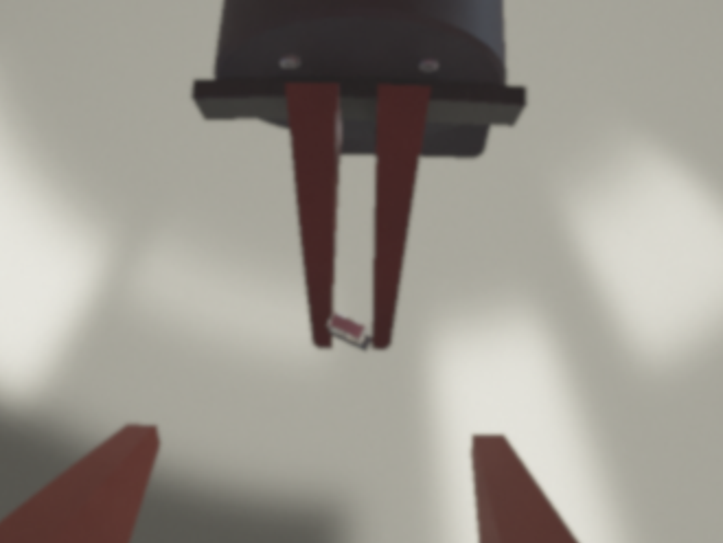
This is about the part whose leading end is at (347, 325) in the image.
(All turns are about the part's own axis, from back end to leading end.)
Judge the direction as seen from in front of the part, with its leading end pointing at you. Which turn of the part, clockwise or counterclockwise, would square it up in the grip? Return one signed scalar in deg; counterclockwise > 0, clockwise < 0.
24

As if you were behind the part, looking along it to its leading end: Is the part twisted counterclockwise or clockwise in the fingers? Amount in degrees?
Counterclockwise, 24°

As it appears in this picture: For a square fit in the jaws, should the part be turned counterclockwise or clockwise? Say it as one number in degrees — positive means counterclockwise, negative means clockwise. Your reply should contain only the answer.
24

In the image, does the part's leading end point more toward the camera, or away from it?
Toward
